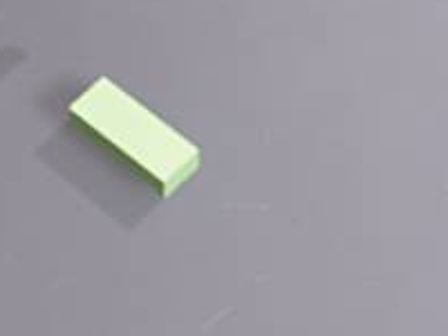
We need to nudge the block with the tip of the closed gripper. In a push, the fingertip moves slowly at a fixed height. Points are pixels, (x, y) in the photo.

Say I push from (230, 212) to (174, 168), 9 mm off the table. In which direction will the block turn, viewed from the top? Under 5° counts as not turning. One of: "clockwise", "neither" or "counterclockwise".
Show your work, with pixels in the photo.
In the photo, it goes mostly left.
The center of mass is at (133, 137).
The push's line passes through the center of mass.
Pushing left, through the center of mass, slides it with almost no turn.
Answer: neither
